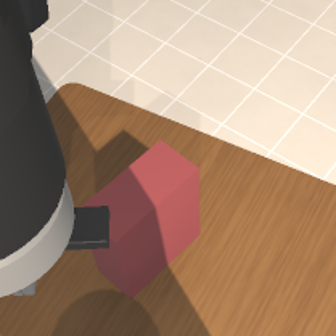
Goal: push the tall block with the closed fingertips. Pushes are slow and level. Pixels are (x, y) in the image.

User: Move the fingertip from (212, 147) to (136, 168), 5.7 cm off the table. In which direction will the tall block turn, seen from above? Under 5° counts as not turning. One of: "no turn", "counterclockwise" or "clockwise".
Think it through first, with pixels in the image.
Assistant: In the image, it goes mostly left.
The center of mass is at (145, 223). Projected to the push's height, it's at (141, 205).
The push's line passes above the center of mass.
Pushing left, above the center of mass, turns it counterclockwise.
Answer: counterclockwise
